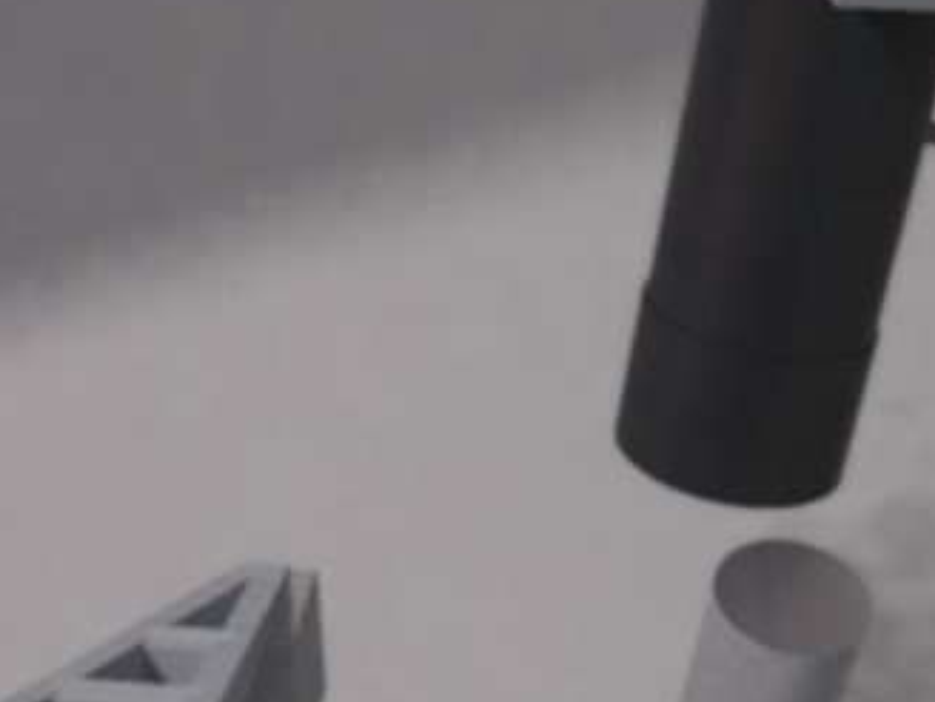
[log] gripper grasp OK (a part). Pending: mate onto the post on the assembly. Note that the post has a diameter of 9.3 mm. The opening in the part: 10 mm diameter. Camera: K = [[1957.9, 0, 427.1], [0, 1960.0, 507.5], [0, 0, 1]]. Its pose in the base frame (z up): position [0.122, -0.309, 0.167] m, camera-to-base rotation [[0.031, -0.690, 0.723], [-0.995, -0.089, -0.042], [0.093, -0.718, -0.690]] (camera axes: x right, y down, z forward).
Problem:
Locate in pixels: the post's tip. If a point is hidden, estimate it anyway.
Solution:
(793, 596)
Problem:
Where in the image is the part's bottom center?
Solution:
(726, 455)
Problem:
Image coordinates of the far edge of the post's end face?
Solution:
(806, 543)
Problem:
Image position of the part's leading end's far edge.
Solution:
(743, 411)
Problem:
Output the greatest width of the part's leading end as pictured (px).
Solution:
232
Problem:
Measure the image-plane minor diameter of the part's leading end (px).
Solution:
97
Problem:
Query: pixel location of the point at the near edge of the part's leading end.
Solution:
(708, 504)
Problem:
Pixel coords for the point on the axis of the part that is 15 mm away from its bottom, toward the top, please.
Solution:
(780, 222)
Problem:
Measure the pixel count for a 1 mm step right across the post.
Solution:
17.6
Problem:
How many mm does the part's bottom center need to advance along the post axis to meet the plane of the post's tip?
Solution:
2.2 mm
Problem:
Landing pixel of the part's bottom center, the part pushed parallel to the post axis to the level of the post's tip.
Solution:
(719, 482)
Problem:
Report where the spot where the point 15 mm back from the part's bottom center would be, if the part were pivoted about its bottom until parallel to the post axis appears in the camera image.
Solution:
(780, 255)
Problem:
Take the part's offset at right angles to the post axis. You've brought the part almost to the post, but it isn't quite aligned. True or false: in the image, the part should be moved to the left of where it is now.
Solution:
False
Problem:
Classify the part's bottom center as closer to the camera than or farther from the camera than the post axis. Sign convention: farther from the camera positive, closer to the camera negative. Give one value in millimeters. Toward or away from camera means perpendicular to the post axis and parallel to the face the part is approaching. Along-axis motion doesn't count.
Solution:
7.8
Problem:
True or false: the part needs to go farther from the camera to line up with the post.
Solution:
False
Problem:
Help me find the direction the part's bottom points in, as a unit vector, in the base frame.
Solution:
[-0.27, 0.03, -0.96]
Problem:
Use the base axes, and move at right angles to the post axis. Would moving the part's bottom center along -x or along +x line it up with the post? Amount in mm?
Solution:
9.2 mm -x
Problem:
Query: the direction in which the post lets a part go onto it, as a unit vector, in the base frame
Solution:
[0.00, 0.00, -1.00]
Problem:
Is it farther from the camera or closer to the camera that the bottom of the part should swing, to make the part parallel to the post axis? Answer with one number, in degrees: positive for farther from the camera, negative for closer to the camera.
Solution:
15
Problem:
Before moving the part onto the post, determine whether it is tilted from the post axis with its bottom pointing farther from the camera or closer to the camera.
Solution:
Closer
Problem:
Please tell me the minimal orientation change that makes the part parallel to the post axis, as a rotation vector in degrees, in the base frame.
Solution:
[-2, -15, 0]
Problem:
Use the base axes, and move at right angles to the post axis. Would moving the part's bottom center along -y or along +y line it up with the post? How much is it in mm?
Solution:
3.6 mm -y
